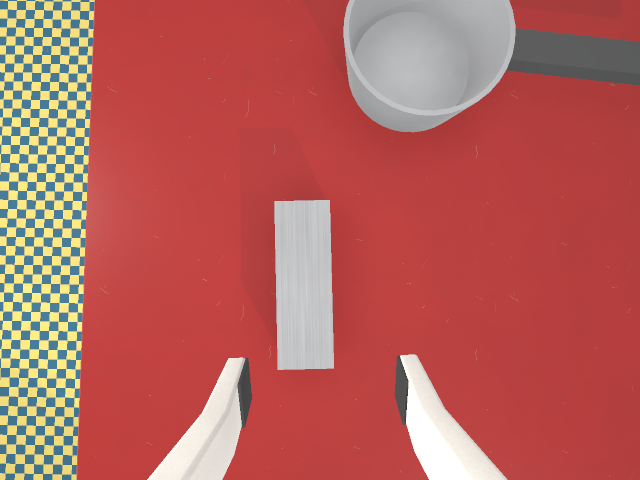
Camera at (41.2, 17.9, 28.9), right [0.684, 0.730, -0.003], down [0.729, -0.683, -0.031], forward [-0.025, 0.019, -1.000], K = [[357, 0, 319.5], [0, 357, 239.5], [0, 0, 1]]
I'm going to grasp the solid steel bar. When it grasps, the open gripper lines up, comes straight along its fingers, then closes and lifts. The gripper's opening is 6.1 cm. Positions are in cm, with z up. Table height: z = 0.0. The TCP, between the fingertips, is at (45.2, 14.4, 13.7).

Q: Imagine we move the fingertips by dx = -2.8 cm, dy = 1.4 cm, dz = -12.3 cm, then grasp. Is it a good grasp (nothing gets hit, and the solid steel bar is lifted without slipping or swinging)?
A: Yes
